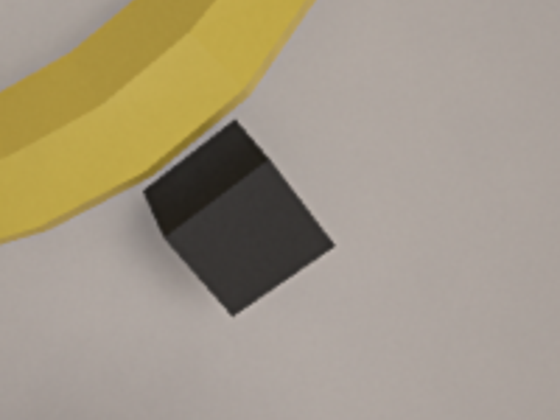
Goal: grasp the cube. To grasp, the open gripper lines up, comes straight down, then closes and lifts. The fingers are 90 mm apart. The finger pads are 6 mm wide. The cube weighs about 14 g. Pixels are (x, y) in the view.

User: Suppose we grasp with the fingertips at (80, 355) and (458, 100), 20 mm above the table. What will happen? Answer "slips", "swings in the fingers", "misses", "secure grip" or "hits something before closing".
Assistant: secure grip
